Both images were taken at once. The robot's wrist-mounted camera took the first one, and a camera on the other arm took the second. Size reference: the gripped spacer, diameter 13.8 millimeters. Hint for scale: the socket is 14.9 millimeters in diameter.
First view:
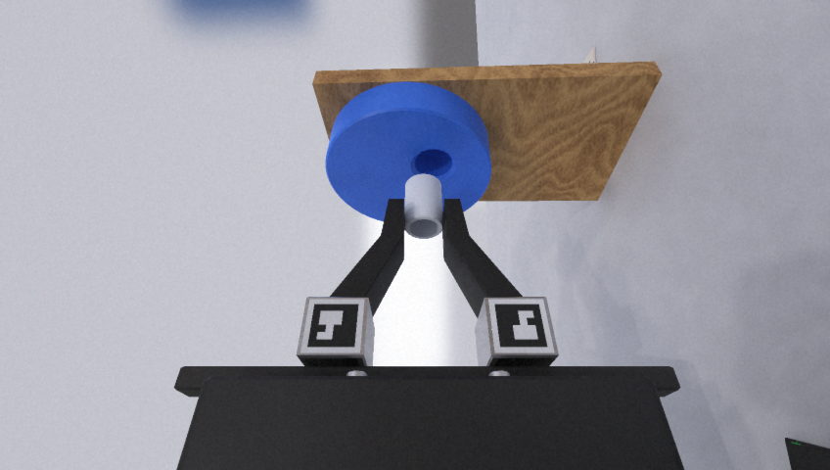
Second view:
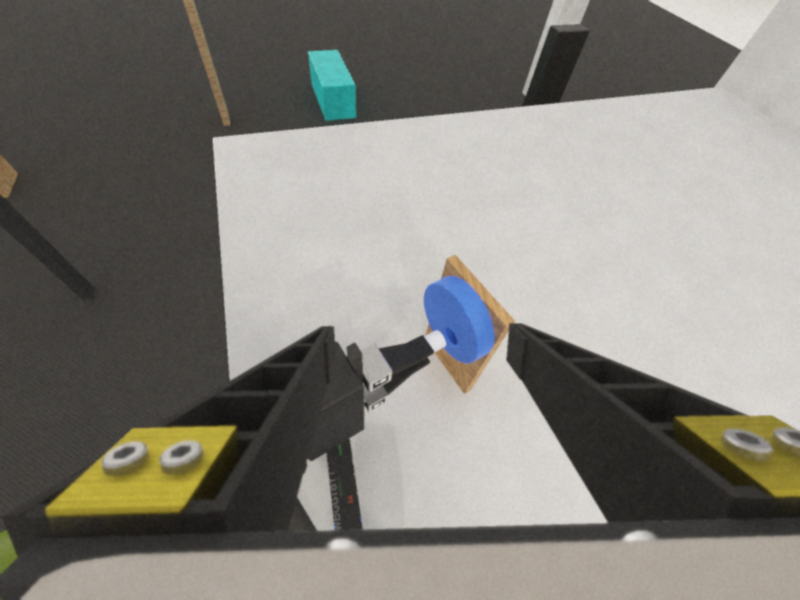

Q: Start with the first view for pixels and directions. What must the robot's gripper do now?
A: Move the gripped spacer 3.8 mm right and 1.6 mm toward the camera. Then guide it straight in.
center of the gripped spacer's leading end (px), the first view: (423, 186)
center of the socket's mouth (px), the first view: (433, 166)
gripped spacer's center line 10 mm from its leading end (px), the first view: (423, 206)
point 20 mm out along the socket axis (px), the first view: (433, 205)
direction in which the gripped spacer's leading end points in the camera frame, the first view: [0.00, -0.81, 0.59]
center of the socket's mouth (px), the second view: (450, 337)
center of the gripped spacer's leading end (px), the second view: (440, 338)
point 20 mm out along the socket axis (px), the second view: (429, 348)
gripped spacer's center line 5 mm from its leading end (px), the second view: (434, 341)
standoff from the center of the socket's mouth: 9.3 mm
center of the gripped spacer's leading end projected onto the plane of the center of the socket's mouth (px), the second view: (450, 333)
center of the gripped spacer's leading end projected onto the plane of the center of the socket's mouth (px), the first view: (423, 169)
